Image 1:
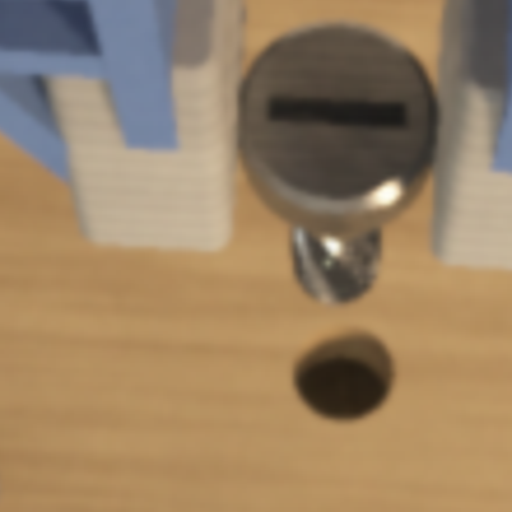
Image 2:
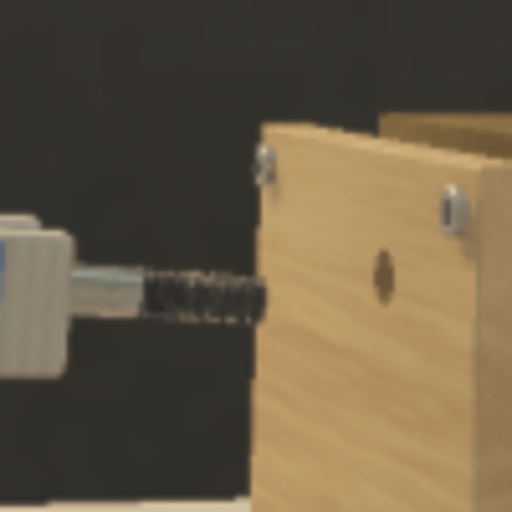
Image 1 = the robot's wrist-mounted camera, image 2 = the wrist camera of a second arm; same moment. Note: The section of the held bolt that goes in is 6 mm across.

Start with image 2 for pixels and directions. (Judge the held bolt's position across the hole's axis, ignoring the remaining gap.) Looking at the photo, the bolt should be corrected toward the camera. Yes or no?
No
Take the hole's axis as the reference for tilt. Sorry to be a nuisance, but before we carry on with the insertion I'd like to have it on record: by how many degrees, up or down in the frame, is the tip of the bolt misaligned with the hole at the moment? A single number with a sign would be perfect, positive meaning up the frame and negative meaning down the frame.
-5°
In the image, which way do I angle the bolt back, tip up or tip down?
Tip up
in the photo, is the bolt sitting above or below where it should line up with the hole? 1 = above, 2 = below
2
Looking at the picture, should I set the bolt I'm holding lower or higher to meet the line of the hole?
higher
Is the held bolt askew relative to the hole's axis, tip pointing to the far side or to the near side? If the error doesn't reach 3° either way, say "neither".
neither
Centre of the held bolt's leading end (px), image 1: (336, 264)
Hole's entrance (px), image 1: (343, 372)
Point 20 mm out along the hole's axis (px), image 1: (350, 279)
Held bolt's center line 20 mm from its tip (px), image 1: (337, 176)
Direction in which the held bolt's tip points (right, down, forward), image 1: [-0.11, 0.20, 0.97]
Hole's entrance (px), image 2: (384, 277)
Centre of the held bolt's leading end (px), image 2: (261, 301)
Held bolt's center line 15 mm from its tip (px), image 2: (142, 293)
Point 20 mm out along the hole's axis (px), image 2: (229, 281)
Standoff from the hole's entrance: 16.2 mm
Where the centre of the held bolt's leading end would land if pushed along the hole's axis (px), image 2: (386, 298)
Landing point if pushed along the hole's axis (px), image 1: (331, 340)
